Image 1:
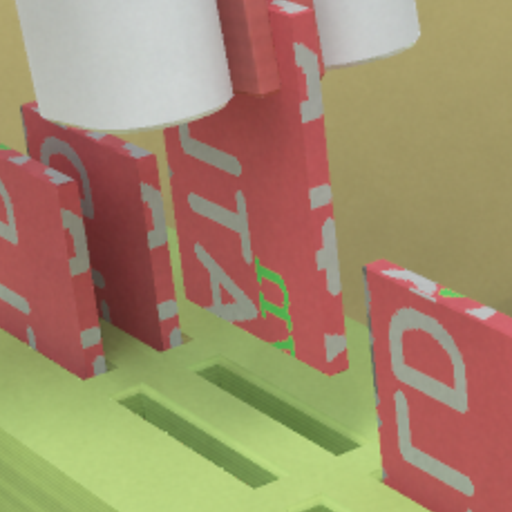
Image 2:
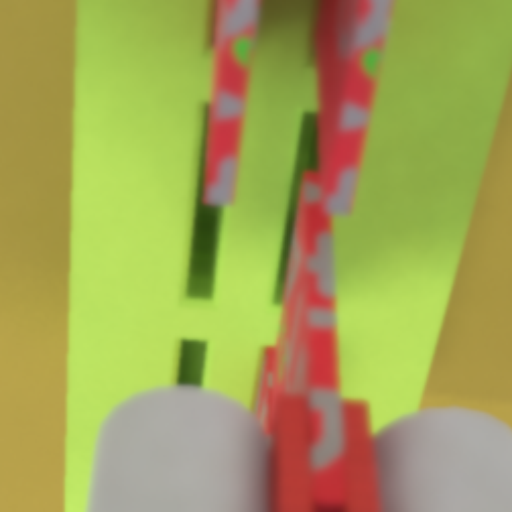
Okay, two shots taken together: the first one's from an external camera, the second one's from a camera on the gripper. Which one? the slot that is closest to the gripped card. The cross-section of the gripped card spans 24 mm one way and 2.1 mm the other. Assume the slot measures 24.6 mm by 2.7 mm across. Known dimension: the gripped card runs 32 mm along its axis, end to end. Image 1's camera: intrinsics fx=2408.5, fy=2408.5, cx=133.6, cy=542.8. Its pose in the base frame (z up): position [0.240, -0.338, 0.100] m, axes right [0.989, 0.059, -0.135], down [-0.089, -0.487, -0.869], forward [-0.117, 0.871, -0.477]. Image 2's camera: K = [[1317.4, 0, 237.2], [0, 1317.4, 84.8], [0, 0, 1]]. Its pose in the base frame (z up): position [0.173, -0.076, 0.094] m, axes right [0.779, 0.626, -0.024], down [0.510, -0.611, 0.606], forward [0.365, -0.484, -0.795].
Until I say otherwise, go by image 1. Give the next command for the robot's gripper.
It's lined up and straight, so push it straight in.
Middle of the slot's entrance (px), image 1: (275,402)
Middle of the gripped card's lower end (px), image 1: (264,333)
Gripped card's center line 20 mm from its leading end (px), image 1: (239,121)
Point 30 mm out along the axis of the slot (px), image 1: (237,87)
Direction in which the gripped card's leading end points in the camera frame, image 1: [0.13, 0.87, 0.48]
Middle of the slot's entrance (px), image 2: (301,219)
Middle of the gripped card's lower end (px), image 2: (299,272)
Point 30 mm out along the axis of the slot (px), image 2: (306,496)
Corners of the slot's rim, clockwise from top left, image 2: (303,115), (334,117), (299,312), (271,309)
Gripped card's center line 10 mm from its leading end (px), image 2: (301,360)
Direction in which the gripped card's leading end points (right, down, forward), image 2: [0.02, -0.61, 0.80]
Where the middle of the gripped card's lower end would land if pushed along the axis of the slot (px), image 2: (298,218)
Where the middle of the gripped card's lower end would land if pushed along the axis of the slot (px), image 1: (272,403)
